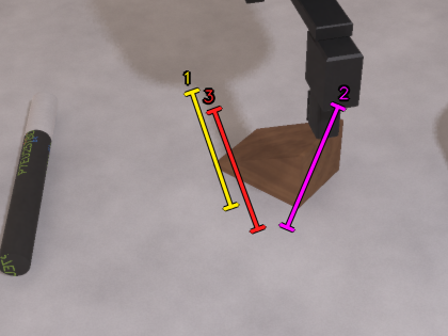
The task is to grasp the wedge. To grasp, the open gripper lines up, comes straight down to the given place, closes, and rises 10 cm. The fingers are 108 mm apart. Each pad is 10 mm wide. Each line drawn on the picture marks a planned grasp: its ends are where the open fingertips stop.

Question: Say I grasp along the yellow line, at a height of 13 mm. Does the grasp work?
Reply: No.
